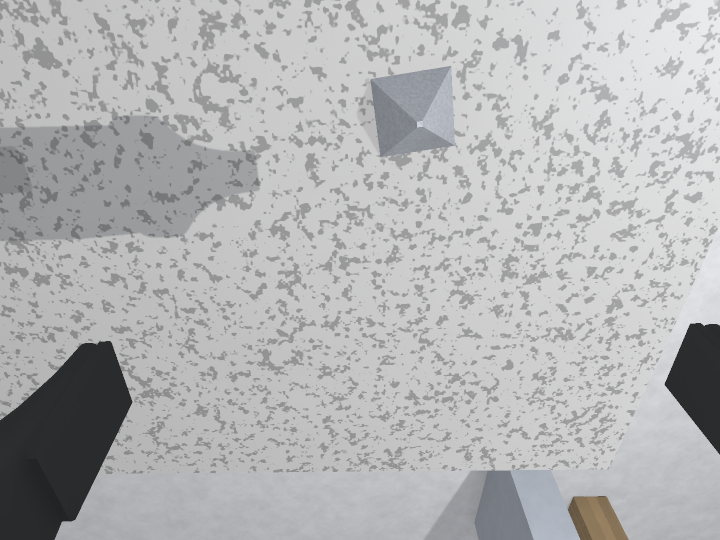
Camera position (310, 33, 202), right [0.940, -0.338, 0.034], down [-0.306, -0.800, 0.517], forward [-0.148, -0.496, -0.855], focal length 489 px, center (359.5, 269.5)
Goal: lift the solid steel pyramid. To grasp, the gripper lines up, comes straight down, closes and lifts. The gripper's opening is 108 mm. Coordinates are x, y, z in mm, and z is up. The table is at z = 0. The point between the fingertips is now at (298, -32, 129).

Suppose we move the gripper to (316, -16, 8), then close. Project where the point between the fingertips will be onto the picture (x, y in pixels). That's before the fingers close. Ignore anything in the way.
(400, 106)

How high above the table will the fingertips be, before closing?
8 mm

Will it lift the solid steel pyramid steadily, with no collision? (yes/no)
no
